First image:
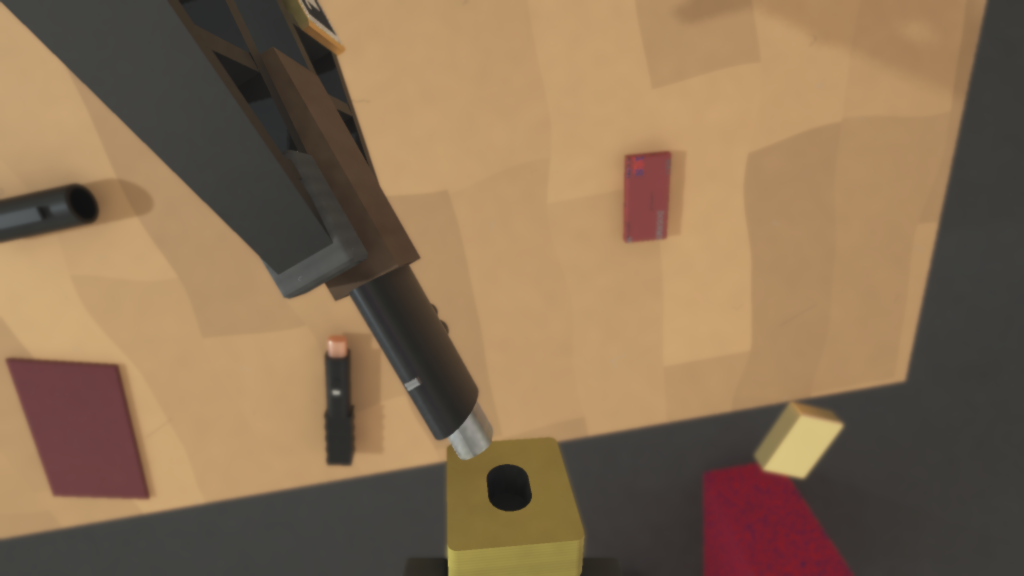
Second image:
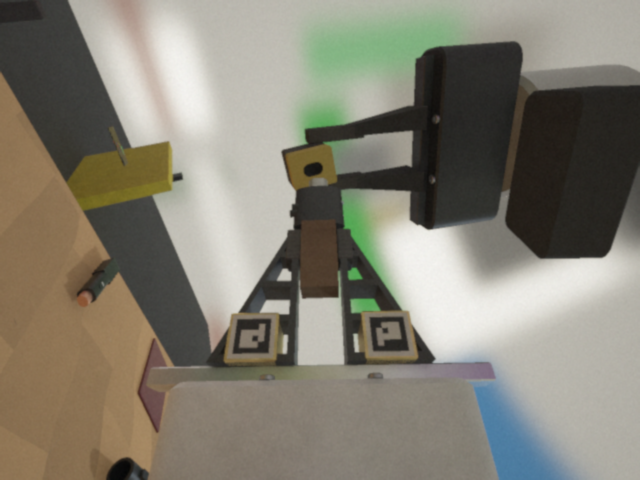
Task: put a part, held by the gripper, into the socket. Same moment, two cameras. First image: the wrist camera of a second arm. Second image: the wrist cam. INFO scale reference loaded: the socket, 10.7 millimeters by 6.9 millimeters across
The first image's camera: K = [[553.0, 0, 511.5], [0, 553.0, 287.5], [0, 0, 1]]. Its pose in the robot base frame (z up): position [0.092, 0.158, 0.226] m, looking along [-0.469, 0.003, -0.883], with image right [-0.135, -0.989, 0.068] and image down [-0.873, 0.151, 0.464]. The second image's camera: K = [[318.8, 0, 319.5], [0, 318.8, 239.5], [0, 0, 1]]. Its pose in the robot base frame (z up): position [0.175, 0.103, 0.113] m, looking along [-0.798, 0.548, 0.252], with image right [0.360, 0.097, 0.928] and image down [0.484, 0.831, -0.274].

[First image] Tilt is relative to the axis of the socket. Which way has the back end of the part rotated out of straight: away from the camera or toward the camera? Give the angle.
Away from the camera, 17°
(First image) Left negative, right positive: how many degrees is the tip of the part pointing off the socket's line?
29°
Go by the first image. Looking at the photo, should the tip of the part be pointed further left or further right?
It should be pointed further left.
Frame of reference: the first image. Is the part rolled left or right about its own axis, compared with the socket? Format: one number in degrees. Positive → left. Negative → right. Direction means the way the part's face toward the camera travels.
5
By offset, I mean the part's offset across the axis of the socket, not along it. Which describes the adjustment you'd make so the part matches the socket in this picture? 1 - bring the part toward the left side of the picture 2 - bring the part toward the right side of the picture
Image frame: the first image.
2
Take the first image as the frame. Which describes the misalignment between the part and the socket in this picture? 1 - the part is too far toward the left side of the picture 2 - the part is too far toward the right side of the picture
1
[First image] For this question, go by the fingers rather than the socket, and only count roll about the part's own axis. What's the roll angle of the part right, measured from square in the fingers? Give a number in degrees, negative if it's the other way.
2
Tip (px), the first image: (477, 444)
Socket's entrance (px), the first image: (508, 486)
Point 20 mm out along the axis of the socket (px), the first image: (509, 378)
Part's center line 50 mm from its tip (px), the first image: (311, 155)
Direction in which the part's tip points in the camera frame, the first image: [0.48, 0.87, 0.09]
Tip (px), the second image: (318, 181)
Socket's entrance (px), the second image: (313, 169)
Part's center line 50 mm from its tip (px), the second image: (319, 266)
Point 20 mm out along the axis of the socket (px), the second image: (323, 177)
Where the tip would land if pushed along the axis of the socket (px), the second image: (314, 178)
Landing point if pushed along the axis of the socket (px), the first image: (478, 487)
